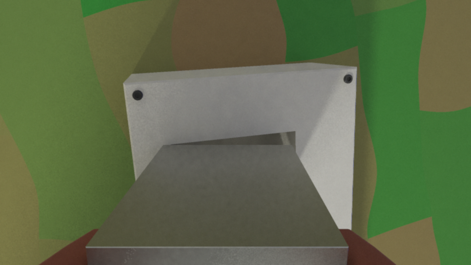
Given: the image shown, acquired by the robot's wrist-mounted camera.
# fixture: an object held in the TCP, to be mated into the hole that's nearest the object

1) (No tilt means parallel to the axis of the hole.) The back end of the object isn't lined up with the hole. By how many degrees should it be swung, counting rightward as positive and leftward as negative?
+13°
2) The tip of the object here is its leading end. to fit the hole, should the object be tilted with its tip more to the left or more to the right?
left
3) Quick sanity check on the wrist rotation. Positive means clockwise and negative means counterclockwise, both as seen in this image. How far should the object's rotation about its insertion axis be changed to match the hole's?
-3°
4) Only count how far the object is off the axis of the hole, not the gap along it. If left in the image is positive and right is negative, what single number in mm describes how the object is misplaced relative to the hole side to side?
+6 mm
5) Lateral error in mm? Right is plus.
-6 mm
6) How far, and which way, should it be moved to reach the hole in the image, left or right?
6 mm right
